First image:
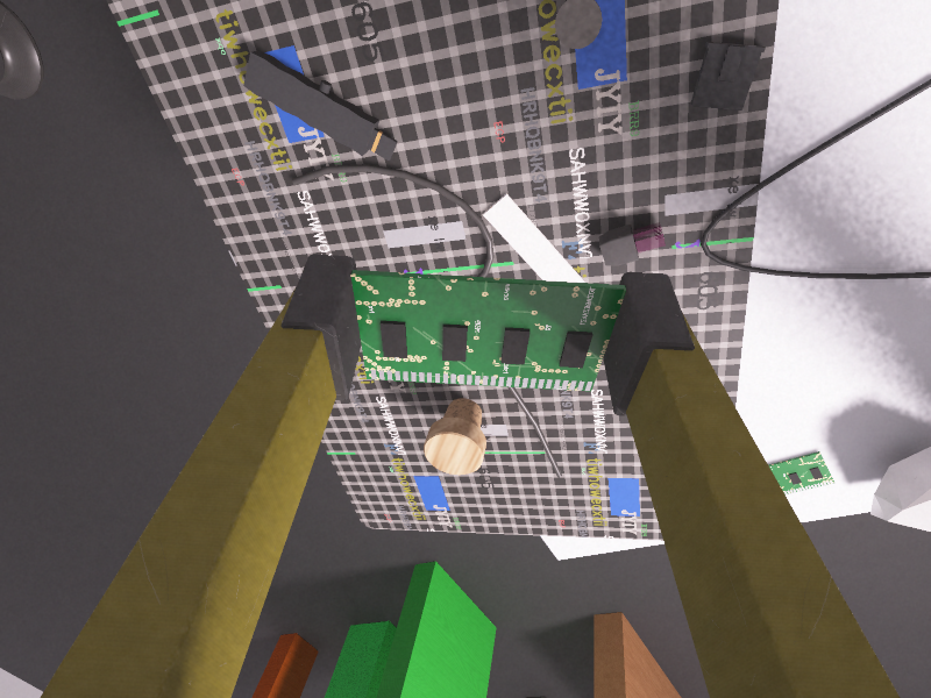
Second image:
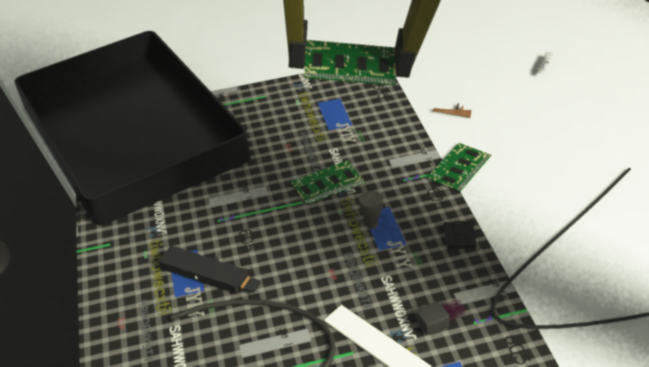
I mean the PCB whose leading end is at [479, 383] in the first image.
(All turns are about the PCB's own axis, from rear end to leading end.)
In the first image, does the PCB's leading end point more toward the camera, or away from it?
Away
